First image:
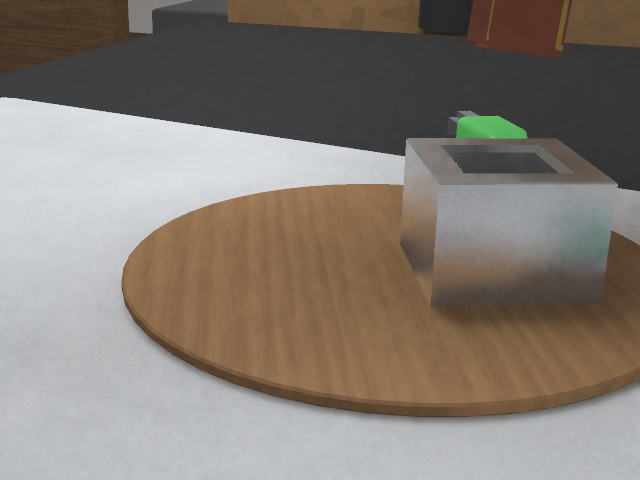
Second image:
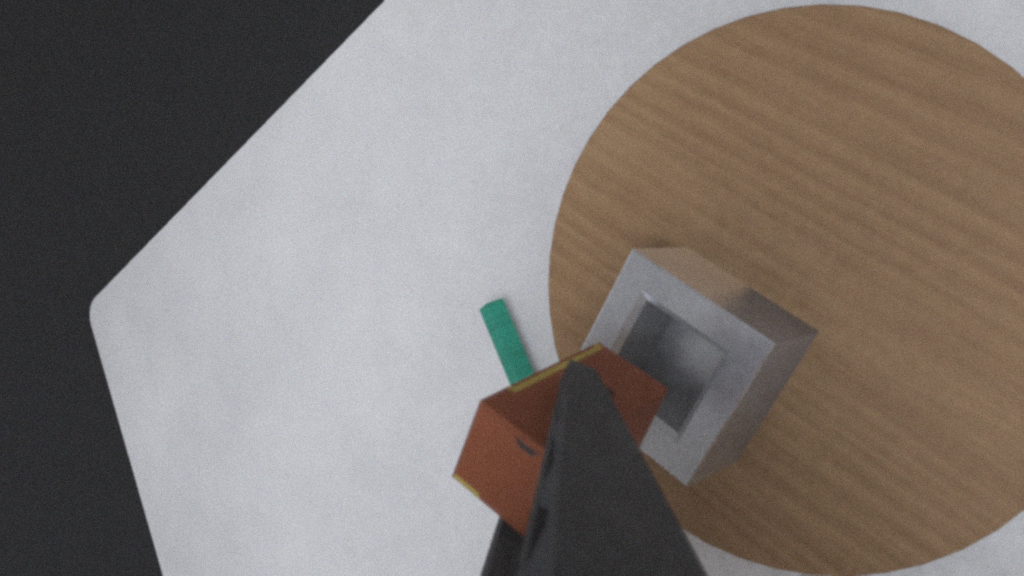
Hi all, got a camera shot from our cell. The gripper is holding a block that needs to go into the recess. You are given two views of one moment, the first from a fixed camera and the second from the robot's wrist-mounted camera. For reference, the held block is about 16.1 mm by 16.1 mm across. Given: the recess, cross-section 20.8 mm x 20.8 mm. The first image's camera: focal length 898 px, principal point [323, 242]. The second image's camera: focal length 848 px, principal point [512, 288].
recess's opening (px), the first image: [504, 158]
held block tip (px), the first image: [511, 51]
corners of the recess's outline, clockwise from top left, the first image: [447, 146], [535, 146], [565, 171], [469, 171]
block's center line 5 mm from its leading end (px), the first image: [516, 27]
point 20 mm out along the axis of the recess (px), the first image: [512, 67]
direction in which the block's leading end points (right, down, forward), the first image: [-0.13, 0.96, 0.25]
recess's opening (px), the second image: [659, 366]
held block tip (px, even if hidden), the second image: [619, 397]
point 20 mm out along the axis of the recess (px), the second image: [611, 378]
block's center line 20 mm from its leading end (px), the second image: [563, 432]
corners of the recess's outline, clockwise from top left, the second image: [643, 299], [721, 354], [674, 434], [602, 377]
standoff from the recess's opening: 22.7 mm
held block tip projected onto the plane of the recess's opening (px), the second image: [673, 381]
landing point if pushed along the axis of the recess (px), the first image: [501, 153]
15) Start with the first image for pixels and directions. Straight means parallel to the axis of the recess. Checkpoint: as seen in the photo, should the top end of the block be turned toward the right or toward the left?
left
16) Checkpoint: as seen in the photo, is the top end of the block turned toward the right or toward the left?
right
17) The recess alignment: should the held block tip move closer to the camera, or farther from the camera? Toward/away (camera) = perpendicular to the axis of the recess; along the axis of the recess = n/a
closer
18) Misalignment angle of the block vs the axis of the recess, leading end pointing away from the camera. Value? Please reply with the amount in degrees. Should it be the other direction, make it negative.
-7
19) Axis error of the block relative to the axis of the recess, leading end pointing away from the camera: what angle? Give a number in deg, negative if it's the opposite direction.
-7
